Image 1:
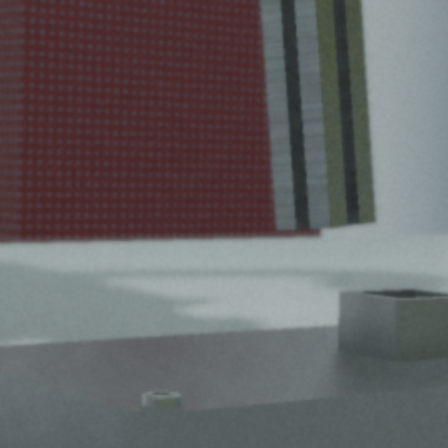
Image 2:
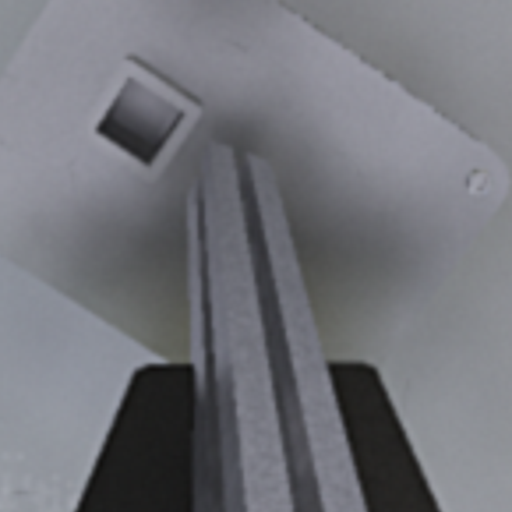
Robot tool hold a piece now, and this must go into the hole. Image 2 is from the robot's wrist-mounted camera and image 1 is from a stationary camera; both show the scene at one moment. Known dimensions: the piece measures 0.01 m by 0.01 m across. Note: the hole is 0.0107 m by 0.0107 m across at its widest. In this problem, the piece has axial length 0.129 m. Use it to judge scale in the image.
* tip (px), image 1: (326, 226)
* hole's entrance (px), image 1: (406, 293)
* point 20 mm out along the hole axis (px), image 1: (410, 159)
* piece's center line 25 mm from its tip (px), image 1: (314, 48)
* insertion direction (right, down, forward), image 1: [-0.03, 1.00, 0.03]
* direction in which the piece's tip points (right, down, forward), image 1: [0.06, 1.00, 0.05]
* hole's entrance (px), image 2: (139, 122)
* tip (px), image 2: (228, 179)
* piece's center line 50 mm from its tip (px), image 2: (244, 289)
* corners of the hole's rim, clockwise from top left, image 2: (130, 76), (185, 113), (149, 167), (94, 130)
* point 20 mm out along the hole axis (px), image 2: (130, 140)
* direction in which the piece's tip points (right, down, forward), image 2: [-0.05, -0.31, 0.95]
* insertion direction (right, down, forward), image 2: [-0.01, -0.23, 0.97]
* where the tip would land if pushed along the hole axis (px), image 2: (228, 168)
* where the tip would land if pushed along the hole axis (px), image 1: (324, 299)
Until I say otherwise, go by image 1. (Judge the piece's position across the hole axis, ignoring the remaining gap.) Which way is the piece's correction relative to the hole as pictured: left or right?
Right
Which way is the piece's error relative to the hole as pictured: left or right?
Left
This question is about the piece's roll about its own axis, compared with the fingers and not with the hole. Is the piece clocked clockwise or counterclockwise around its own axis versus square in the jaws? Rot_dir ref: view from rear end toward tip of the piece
clockwise
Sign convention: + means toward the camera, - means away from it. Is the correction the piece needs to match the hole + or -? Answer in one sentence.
The correction is -.
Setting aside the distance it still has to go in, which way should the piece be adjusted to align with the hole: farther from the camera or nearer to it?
Farther
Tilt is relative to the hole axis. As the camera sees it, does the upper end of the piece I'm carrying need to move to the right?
Yes
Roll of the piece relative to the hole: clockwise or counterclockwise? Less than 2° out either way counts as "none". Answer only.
counterclockwise
